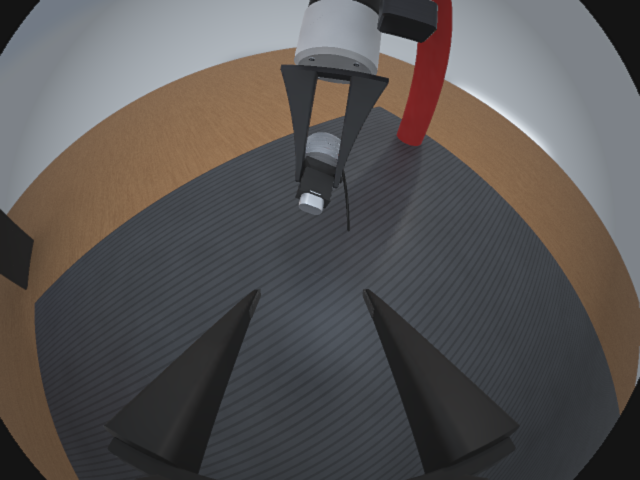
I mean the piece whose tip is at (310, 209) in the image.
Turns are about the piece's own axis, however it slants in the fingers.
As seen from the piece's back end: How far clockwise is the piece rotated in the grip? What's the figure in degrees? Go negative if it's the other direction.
-18

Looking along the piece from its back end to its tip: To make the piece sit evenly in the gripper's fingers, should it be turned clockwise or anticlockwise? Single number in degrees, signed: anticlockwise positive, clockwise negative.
-18
